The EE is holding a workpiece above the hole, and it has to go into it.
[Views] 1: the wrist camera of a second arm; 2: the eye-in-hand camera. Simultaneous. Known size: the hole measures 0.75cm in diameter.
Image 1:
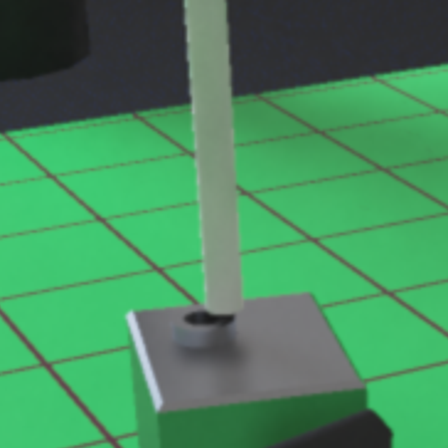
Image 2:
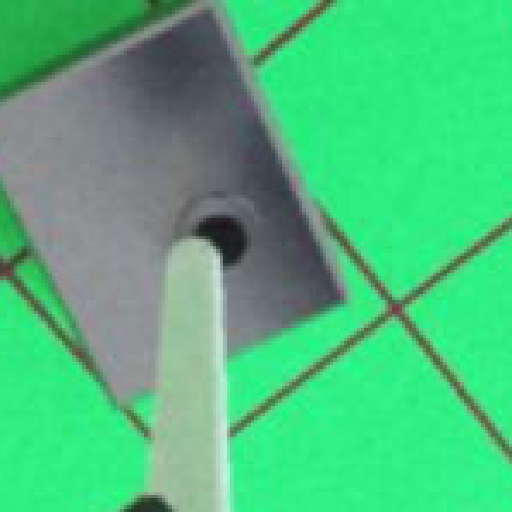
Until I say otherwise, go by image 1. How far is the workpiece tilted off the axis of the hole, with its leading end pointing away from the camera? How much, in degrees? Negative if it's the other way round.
0
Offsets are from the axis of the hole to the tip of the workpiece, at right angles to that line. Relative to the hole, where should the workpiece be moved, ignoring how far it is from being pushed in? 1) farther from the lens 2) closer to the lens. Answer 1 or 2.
2
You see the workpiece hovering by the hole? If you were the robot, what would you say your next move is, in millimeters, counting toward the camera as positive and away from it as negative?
+1 mm
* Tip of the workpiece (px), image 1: x=224, y=307
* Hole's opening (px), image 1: x=203, y=317
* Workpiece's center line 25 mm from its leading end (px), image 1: x=216, y=177
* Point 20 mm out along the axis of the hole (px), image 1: x=196, y=214
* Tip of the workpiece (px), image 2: x=193, y=263
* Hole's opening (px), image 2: x=219, y=241
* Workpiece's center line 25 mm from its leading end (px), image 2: x=192, y=312
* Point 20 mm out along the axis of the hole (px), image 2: x=221, y=277
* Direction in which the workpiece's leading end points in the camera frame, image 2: [0.05, -0.40, 0.92]
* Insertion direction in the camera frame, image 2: [0.05, -0.40, 0.92]
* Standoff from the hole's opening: 1 mm
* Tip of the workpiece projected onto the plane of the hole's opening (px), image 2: x=193, y=261
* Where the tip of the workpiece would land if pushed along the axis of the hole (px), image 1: x=225, y=313
